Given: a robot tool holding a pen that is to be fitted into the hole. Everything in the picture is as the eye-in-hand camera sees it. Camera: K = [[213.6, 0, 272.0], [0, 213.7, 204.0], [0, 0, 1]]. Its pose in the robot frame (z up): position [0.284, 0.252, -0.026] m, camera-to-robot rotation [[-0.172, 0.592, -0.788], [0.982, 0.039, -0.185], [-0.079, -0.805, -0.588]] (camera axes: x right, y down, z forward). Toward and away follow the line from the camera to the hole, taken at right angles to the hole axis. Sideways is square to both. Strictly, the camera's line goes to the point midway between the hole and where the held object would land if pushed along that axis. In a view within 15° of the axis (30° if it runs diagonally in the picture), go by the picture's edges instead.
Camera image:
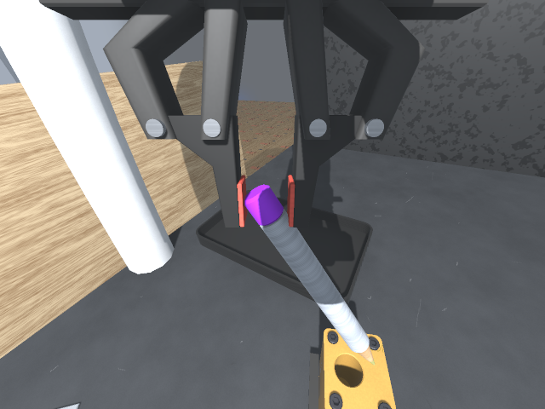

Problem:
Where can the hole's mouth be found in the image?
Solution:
[348, 369]

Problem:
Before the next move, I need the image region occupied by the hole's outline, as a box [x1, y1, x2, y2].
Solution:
[334, 353, 363, 386]

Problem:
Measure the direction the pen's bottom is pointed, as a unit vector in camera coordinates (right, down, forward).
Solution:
[0.52, 0.78, 0.35]

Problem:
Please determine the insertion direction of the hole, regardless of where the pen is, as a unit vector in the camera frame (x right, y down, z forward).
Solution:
[0.08, 0.81, 0.59]

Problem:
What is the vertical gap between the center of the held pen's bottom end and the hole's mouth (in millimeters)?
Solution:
9

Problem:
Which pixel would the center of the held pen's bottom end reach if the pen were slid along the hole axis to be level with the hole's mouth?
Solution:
[370, 369]

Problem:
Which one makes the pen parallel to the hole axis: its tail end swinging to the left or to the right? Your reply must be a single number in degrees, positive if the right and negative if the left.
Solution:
27.2

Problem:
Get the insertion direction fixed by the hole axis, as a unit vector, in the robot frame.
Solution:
[0.00, 0.00, -1.00]

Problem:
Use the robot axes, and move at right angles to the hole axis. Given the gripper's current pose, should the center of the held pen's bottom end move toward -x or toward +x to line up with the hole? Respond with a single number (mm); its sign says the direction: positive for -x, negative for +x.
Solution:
-2

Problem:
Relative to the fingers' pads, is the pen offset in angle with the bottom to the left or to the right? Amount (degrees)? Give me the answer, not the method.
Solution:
31.6° right

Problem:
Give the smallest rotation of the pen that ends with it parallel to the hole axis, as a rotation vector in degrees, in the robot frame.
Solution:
[-29, 5, 0]

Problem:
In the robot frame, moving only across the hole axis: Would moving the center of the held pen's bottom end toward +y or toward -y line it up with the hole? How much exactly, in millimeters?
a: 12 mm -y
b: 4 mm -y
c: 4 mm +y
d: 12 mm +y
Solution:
a
